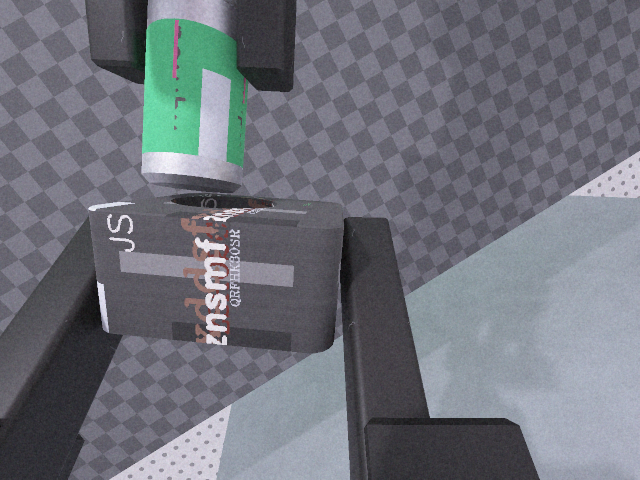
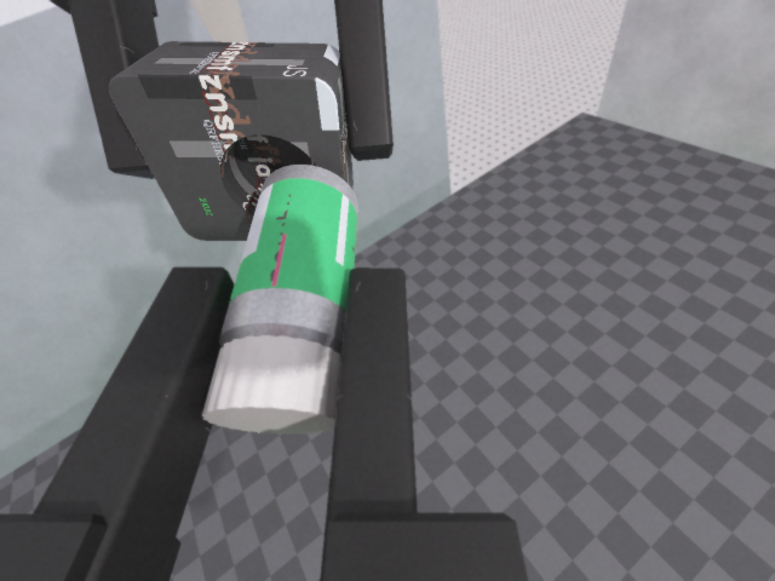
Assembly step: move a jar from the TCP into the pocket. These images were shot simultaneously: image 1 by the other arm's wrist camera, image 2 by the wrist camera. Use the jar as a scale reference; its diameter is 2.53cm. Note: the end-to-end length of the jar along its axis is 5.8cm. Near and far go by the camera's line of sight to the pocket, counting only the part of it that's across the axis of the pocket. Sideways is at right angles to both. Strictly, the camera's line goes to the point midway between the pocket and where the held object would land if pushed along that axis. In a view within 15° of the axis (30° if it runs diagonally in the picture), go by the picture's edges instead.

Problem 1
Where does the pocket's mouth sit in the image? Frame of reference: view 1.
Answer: (227, 201)
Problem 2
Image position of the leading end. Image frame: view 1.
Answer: (194, 188)
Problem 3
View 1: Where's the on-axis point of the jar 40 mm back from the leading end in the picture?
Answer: (201, 38)
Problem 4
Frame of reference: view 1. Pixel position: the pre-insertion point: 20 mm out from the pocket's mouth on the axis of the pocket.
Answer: (226, 123)
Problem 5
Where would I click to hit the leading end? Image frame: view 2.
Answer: (311, 198)
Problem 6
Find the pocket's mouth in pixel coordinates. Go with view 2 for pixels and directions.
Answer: (273, 184)
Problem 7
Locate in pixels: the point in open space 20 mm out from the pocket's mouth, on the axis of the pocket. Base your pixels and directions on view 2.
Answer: (255, 232)
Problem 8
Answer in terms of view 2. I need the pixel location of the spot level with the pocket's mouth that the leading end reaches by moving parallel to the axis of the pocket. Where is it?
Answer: (313, 192)
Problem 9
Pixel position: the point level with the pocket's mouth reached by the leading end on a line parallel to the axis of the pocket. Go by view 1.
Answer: (194, 198)
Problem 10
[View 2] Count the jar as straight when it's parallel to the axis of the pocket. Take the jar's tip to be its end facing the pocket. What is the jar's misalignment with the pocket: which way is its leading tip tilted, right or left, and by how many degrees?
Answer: Left, 4 degrees
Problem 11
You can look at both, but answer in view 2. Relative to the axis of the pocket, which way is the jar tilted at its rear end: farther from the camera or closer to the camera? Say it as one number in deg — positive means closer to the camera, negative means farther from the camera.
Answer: -9
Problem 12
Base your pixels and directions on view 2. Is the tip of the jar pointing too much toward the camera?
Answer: Yes
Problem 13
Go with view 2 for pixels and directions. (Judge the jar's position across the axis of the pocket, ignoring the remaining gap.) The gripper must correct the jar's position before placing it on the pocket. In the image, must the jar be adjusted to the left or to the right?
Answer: To the left
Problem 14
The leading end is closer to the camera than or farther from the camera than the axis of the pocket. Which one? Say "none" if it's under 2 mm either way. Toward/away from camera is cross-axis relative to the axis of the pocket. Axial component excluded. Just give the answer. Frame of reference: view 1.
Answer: Farther
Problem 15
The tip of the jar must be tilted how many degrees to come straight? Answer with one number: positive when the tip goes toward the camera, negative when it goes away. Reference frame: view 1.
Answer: -8°
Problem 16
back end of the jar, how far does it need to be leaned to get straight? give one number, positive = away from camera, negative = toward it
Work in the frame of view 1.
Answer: -8°
